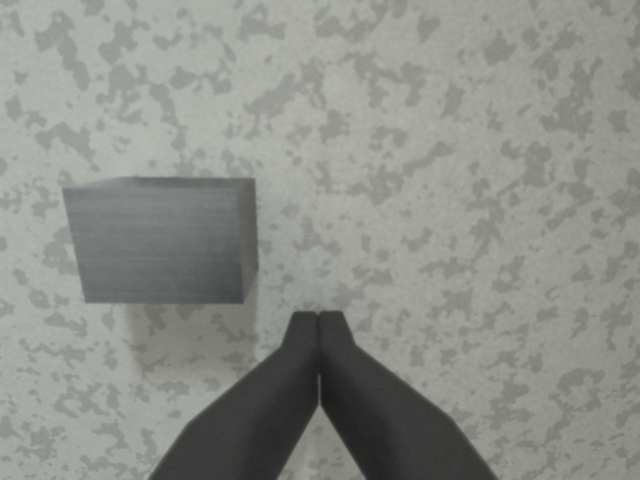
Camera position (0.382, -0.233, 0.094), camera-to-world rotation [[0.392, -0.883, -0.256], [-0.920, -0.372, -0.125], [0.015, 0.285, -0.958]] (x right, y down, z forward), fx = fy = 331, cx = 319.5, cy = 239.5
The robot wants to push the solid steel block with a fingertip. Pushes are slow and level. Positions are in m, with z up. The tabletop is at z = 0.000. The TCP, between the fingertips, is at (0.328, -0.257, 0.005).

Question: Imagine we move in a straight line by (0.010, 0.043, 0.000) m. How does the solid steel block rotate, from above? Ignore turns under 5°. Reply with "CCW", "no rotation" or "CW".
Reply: no rotation

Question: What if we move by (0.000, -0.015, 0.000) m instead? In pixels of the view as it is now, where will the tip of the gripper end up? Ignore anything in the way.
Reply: (361, 357)

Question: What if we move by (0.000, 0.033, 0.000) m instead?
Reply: (214, 304)
